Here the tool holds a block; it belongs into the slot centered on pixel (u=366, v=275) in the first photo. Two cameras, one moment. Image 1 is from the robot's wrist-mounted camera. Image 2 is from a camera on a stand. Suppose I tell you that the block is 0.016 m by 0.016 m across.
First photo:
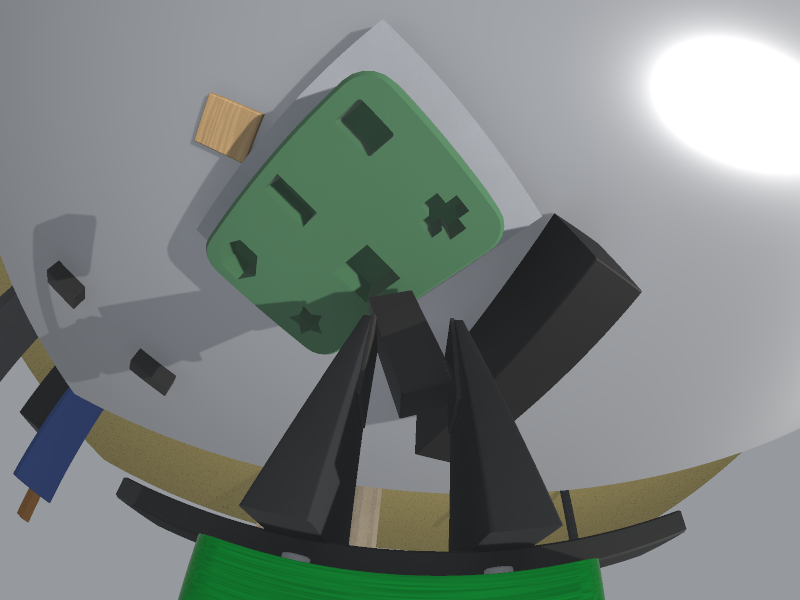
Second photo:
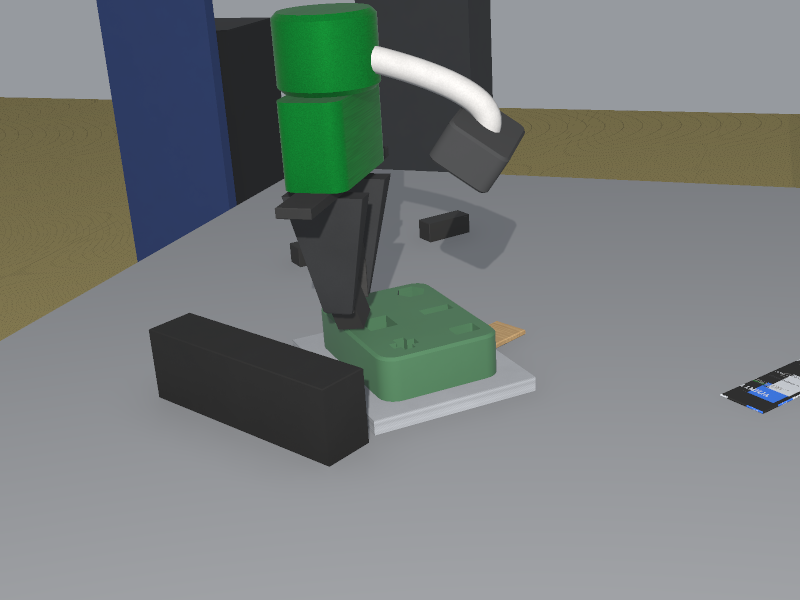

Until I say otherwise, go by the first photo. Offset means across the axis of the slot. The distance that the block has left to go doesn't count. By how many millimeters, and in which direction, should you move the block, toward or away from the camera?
9.4 mm toward the camera
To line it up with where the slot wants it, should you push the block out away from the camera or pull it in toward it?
Pull in
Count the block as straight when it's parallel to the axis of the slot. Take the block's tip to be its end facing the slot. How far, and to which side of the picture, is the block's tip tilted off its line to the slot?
21.5° to the left
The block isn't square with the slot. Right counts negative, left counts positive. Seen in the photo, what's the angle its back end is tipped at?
-21.5°
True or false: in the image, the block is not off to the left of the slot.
True
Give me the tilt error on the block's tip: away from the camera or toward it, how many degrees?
Toward the camera, 3.4°
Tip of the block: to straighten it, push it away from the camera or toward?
Away
